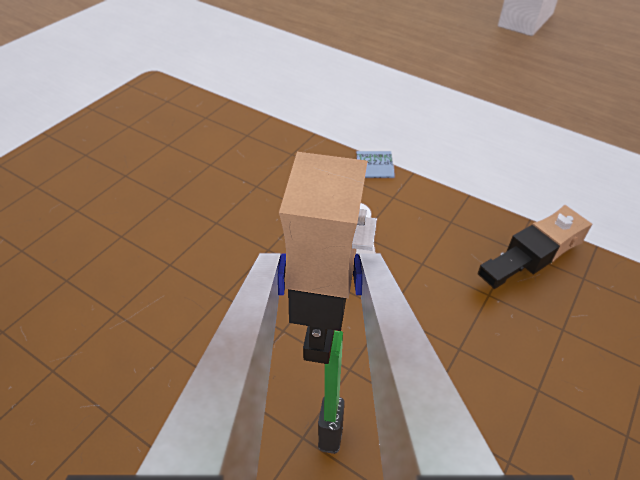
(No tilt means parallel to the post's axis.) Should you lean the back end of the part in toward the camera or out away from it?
away
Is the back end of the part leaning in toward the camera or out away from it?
toward
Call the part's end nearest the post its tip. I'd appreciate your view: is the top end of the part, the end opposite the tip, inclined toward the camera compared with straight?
Yes
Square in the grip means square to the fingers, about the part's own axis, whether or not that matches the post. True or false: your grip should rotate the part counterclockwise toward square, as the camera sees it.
True
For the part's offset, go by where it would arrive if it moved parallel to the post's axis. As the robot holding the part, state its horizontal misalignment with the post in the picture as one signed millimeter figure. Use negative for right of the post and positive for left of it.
+5.8 mm
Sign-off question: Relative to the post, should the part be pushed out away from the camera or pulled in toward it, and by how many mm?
Out away from the camera, 4.9 mm
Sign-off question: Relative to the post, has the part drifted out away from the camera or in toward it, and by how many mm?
In toward the camera, 4.9 mm
